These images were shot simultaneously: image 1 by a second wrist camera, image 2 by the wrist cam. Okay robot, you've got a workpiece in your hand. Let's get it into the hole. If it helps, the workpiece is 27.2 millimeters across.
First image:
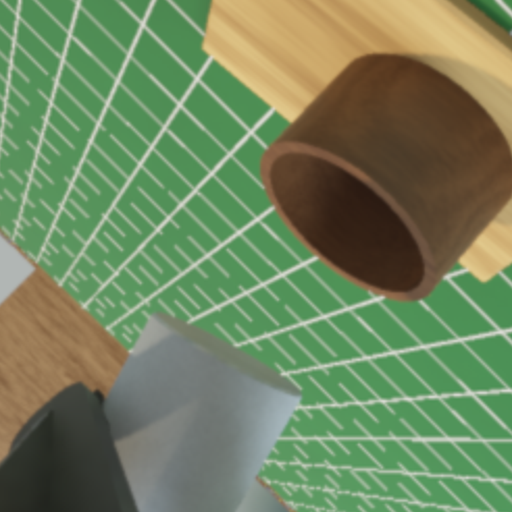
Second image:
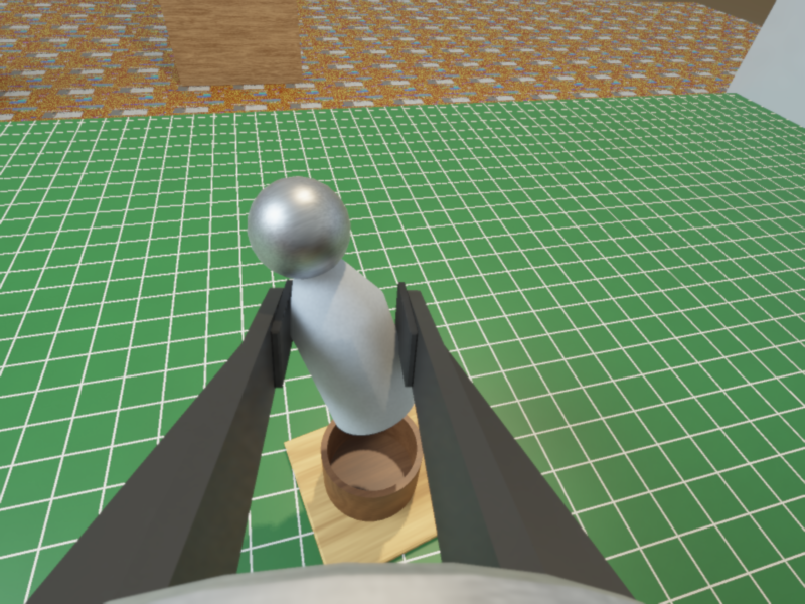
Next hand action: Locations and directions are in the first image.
Tilt the workpiece's tail end 13 degrees left and 21 degrees toward the camera, pivoting on its leading end. Then slide it straight in.
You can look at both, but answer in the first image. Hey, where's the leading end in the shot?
(228,351)
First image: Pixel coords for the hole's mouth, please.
(343,225)
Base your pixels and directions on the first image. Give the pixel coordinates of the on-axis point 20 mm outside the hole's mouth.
(267,309)
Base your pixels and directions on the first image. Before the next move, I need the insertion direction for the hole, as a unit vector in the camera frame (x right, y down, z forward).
[0.67, -0.71, 0.22]
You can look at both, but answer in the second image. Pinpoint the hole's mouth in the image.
(372,446)
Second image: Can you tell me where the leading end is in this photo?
(375,400)
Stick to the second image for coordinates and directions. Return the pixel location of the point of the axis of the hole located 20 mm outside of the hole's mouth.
(373,416)
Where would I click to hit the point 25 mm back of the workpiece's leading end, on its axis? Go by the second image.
(347,337)
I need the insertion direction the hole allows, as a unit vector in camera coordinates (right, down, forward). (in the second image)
[-0.07, 0.70, 0.71]
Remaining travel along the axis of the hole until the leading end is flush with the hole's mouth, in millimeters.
29.7 mm
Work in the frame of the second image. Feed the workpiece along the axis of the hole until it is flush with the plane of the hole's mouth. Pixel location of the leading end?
(373,447)
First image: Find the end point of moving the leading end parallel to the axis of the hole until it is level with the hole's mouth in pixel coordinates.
(344,223)
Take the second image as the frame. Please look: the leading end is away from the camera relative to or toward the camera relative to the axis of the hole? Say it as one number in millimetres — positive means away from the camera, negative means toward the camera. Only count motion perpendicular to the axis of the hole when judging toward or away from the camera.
-0.4
